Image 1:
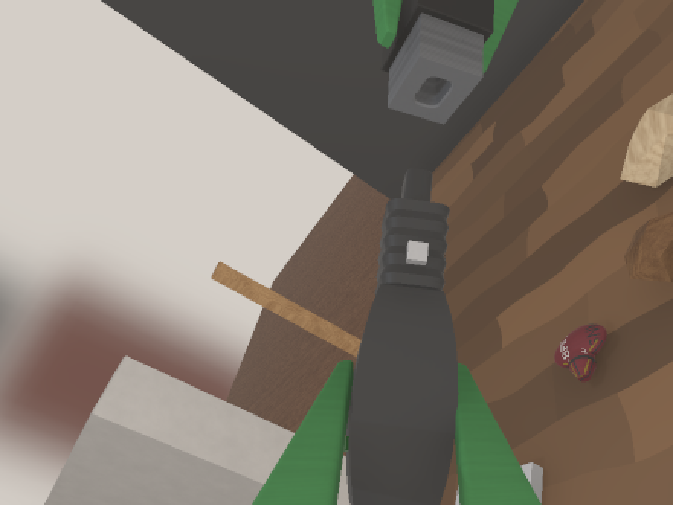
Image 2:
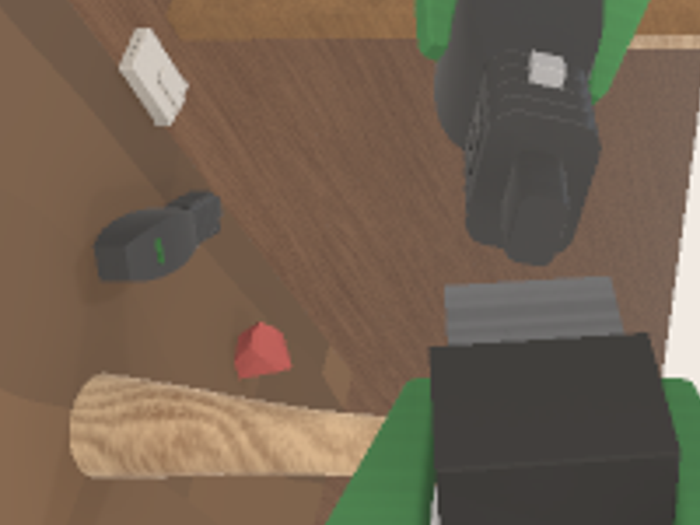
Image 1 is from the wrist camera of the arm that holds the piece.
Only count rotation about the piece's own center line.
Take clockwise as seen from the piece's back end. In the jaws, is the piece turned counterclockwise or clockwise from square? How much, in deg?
7.6° clockwise
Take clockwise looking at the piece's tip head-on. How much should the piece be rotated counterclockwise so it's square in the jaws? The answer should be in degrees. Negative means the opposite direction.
-7.6
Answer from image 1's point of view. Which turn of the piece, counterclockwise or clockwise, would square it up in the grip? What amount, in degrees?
7.6° counterclockwise
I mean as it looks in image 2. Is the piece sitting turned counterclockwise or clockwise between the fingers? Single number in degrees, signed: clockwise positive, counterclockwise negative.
-7.6
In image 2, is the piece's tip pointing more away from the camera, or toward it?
toward
